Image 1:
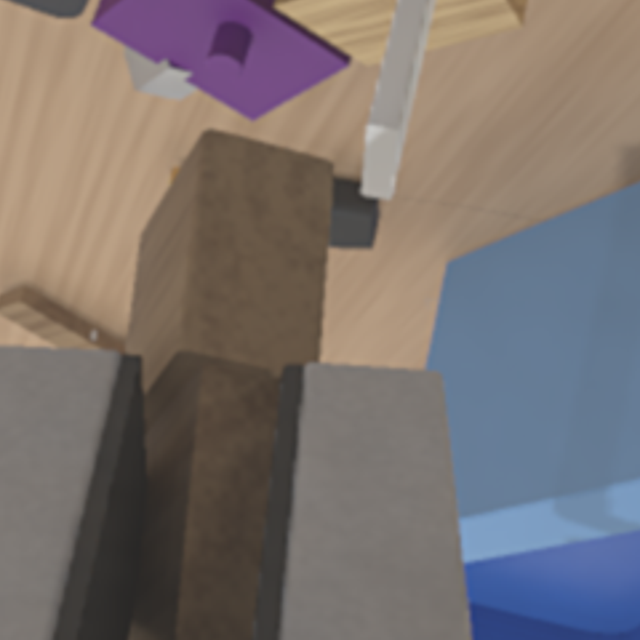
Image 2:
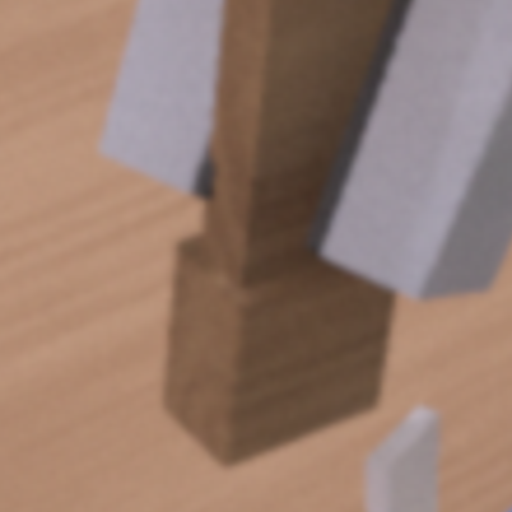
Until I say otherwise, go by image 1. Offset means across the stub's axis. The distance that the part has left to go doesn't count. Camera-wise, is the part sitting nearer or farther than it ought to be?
farther
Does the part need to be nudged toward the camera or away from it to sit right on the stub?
Toward it
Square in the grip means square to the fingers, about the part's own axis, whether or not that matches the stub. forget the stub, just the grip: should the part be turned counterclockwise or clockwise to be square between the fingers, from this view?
counterclockwise
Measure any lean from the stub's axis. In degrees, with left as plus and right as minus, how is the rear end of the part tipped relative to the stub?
-8°
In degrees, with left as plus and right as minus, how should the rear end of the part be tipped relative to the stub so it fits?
+8°
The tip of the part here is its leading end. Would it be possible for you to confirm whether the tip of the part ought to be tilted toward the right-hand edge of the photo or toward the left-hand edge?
It ought to be tilted toward the right-hand edge.
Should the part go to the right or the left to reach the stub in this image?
The right
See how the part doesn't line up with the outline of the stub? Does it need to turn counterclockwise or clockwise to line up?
counterclockwise
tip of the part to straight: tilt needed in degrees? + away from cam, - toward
-2°
